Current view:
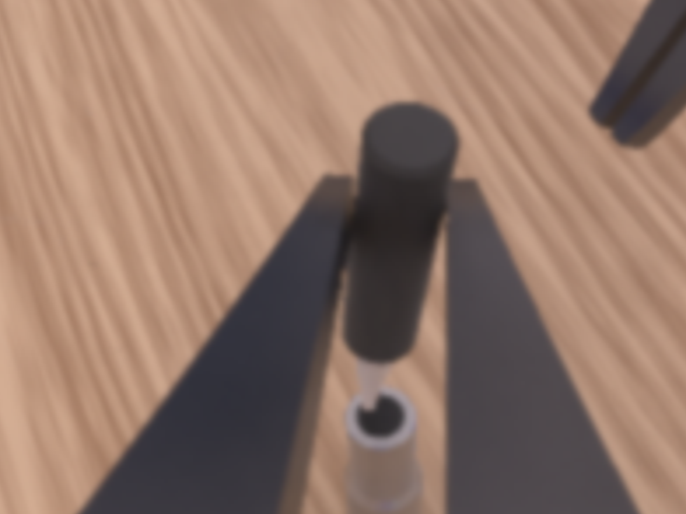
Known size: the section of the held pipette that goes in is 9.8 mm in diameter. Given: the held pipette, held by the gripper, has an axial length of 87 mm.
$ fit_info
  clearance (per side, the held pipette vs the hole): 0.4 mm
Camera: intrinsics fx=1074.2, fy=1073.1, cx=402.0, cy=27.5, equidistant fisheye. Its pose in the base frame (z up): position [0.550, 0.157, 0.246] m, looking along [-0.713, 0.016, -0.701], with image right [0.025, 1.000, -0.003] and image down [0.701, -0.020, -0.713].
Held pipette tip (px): (367, 404)
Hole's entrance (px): (380, 416)
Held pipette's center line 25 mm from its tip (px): (376, 347)
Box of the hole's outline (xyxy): [354, 393, 405, 439]
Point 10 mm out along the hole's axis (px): (379, 395)
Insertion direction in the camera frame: [0.00, 0.71, 0.70]
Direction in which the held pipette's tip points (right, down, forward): [-0.10, 0.71, 0.70]
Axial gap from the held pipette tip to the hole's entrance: 9 mm
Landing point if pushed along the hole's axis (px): (368, 422)
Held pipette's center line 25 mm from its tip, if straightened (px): (363, 346)
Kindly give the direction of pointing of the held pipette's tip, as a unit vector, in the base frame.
[-0.01, -0.10, -1.00]
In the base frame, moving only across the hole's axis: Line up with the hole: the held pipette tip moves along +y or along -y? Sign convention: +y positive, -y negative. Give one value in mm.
2
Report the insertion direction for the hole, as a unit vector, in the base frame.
[0.00, 0.00, -1.00]
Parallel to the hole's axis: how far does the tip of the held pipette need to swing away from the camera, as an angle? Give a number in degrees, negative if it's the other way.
-1
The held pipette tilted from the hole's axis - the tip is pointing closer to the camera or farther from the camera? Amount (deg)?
1 deg farther
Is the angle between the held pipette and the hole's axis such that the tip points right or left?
Left
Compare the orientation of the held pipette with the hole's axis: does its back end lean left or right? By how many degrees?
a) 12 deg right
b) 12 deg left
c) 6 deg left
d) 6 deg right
d
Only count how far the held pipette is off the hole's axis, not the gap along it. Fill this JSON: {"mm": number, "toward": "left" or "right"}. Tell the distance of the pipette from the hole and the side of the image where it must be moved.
{"mm": 3, "toward": "right"}
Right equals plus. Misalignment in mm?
-3 mm
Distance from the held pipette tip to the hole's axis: 3 mm
